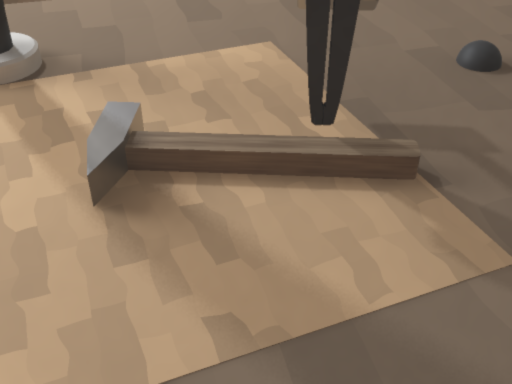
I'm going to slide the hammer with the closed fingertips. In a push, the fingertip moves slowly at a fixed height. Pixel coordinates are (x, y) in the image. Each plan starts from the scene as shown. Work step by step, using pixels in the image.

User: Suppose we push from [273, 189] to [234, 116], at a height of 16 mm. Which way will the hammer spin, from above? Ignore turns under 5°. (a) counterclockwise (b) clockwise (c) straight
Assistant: Center of mass: [132, 144]
Looking along the push, its line passes 87 mm right of the center of mass.
Pushing on the right turns it counterclockwise.
Answer: a

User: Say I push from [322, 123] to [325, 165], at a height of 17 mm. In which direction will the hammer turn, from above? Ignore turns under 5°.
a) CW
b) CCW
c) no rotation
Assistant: Center of mass: [132, 144]
Looking along the push, its line passes 149 mm left of the center of mass.
Pushing on the left turns it clockwise.
Answer: a

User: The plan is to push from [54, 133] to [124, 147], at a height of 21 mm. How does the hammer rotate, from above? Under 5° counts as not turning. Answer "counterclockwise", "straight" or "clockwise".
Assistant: Center of mass: [132, 144]
Looking along the push, its line passes 16 mm right of the center of mass.
Pushing on the right turns it counterclockwise.
Answer: counterclockwise

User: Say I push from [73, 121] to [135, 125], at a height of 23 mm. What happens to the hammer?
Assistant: Center of mass: [132, 144]
Looking along the push, its line passes 13 mm left of the center of mass.
Pushing on the left turns it clockwise.
Answer: It slides, and turns clockwise by about 20° (seen from above).

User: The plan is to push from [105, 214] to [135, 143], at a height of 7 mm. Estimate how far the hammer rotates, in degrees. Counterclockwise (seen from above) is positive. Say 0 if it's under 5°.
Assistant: Center of mass: [132, 144]
Looking along the push, its line passes 1 mm left of the center of mass.
That leaves almost no lever to turn it.
Answer: 0

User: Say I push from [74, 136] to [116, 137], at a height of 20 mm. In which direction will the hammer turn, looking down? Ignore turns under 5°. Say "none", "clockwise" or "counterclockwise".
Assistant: Center of mass: [132, 144]
The line of the push goes through the center of mass.
That leaves almost no lever to turn it.
Answer: none

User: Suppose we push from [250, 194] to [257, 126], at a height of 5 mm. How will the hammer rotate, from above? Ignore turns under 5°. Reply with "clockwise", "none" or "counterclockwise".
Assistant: Center of mass: [132, 144]
Looking along the push, its line passes 96 mm right of the center of mass.
Pushing on the right turns it counterclockwise.
Answer: counterclockwise
